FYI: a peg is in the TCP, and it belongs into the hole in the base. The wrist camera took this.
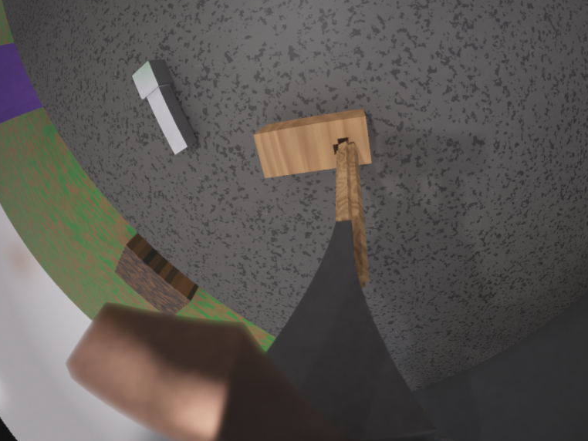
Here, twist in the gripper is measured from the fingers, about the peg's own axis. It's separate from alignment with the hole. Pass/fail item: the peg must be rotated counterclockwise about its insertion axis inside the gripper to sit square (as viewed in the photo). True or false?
False
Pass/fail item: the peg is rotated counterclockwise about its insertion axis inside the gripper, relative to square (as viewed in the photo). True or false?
True
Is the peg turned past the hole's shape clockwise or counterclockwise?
counterclockwise
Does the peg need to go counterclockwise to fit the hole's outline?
No
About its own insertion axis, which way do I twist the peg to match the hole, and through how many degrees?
Clockwise, through 21 degrees.
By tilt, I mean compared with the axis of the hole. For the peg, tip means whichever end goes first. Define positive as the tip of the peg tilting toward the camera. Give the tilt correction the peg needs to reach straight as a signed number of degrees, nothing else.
-15
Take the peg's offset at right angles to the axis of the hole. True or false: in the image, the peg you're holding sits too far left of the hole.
False
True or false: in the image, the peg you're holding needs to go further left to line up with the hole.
True
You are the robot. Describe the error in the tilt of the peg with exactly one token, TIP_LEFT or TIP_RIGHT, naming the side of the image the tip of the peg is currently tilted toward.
TIP_LEFT
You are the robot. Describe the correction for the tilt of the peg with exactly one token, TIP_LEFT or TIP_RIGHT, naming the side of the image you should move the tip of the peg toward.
TIP_RIGHT
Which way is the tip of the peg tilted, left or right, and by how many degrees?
Left, 2 degrees
